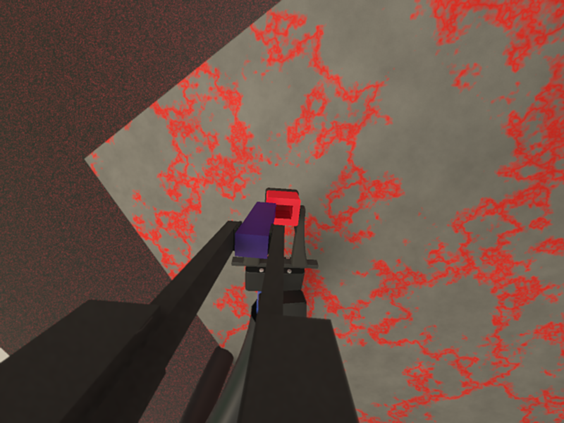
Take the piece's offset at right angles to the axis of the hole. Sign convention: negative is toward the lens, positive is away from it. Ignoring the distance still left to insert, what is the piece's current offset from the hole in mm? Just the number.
-4.6
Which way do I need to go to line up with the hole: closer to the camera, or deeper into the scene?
Deeper into the scene.
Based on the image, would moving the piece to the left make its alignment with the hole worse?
Yes
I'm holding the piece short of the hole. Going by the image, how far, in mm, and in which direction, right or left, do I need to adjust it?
15.5 mm, right
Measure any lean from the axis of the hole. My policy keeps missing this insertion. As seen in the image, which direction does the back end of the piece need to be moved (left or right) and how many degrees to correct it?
Right, 4.1 degrees
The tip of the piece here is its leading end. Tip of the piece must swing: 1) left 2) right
1
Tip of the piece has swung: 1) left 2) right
2
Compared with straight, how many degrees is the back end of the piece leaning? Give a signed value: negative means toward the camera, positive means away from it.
-7.6°
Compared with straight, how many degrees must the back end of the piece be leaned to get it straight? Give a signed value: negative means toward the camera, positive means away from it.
+7.6°
